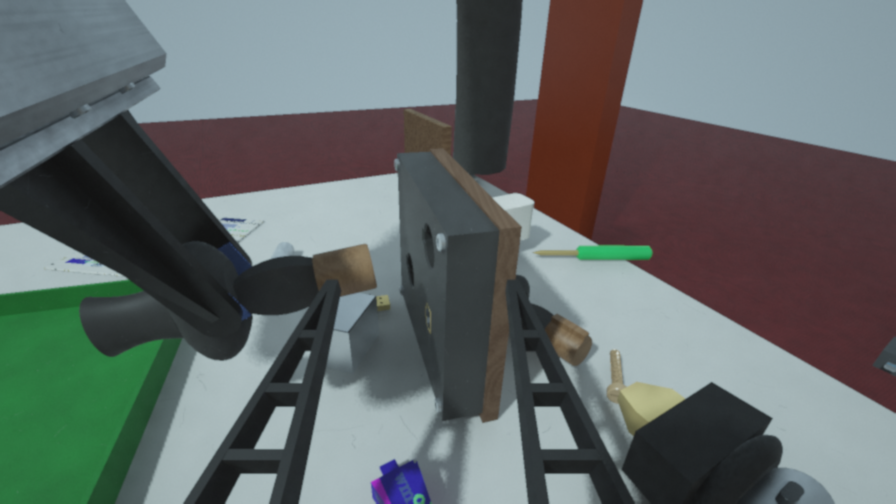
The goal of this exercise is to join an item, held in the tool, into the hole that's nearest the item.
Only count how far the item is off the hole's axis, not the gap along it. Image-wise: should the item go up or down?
Up
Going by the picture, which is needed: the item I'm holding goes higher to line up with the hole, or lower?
higher
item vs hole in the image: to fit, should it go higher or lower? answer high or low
high
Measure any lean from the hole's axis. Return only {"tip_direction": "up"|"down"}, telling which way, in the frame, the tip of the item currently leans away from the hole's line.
{"tip_direction": "up"}
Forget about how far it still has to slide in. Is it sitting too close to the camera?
Yes
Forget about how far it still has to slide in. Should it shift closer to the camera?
No
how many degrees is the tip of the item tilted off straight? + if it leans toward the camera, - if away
+3°
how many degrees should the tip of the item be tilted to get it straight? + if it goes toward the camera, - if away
-3°
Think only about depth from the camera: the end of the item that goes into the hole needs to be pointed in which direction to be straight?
Away from the camera
